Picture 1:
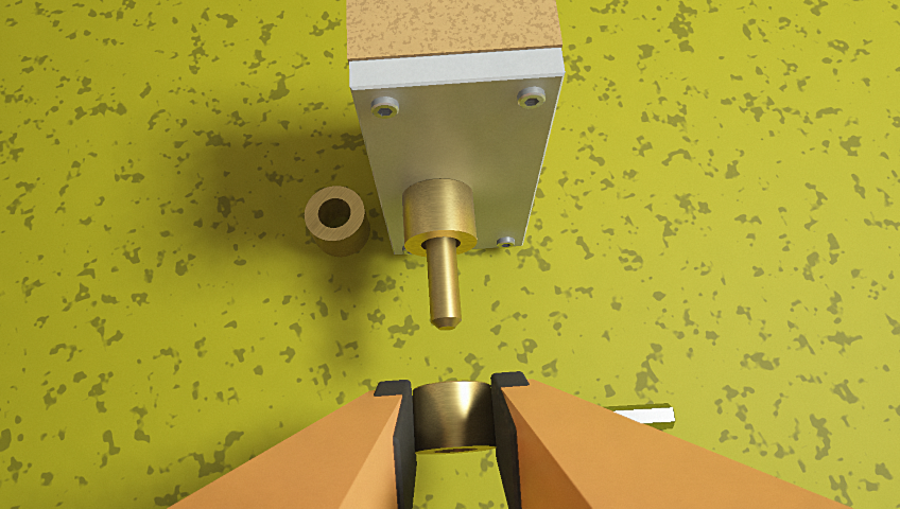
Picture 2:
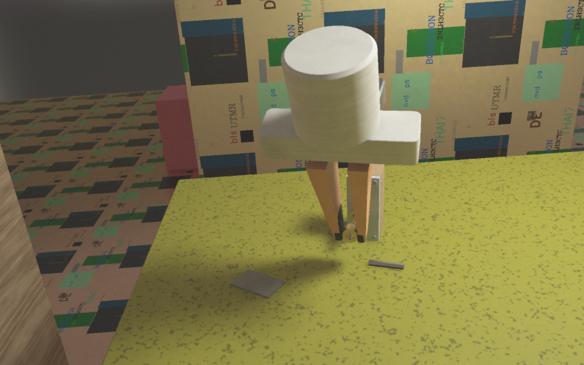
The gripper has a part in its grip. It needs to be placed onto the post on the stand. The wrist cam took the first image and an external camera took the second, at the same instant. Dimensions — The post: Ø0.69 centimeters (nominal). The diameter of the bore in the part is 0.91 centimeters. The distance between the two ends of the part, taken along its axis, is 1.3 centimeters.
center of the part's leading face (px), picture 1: (451, 387)
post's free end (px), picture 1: (446, 328)
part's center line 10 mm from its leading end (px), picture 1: (454, 436)
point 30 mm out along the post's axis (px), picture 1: (456, 472)
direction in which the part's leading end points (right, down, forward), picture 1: [-0.07, -0.93, 0.36]
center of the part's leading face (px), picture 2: (352, 230)
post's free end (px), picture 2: (354, 224)
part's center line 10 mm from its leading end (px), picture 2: (350, 234)
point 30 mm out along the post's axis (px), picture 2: (349, 238)
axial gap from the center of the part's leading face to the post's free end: 13 mm
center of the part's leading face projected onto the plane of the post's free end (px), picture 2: (354, 224)
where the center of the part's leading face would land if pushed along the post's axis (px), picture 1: (447, 328)
